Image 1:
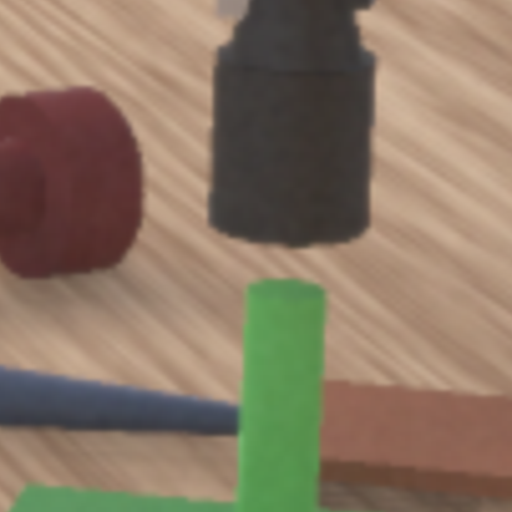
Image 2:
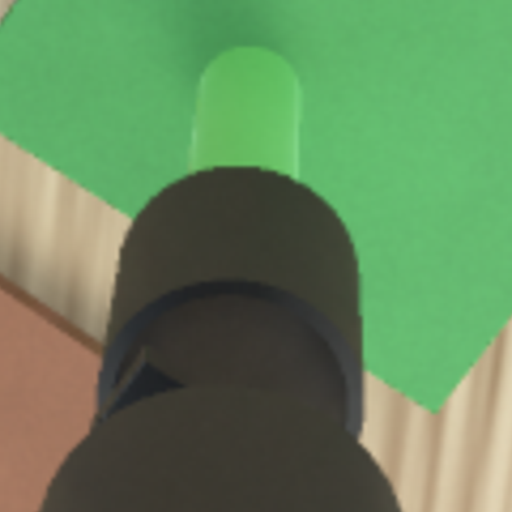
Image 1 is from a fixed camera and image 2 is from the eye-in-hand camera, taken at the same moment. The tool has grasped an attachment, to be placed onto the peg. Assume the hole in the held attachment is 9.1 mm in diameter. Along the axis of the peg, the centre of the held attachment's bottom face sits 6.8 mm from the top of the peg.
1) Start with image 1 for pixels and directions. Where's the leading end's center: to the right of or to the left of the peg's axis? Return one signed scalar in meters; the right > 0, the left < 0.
-0.0002
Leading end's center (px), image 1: [288, 226]
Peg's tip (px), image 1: [286, 289]
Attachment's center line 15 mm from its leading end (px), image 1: [294, 85]
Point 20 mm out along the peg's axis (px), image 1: [295, 102]
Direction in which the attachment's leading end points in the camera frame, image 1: [-0.04, 0.97, 0.25]
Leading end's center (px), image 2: [238, 276]
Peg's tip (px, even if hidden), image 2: [238, 235]
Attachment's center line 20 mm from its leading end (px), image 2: [229, 417]
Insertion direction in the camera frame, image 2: [0.03, -0.24, 0.97]
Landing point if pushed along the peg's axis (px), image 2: [241, 236]
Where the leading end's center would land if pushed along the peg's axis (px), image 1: [285, 289]
